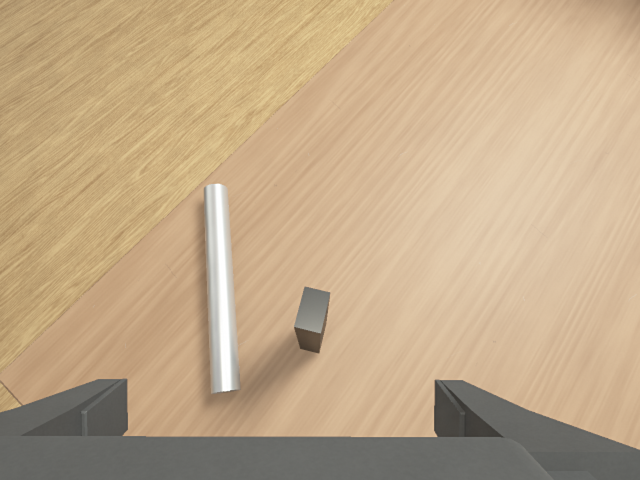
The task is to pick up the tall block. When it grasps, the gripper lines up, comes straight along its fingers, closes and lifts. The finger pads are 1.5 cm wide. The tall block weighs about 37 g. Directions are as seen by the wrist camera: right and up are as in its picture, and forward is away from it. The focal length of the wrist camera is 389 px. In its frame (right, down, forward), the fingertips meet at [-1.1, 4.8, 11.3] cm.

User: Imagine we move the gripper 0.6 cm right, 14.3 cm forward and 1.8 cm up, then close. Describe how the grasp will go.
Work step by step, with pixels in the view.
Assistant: Open fingertips: [243, 285] and [379, 286]
Their height above the table: 8.1 cm
Way in: clear.
The fingers overlap it by 2.5 cm from their tips.
Width at the pads: 1.7 cm
Once gripped, the pads press on it head-on.
Weight: about 37 g
Center of mass: [313, 324]
The pads can hold that.
Answer: It's held firmly, and lifts cleanly.
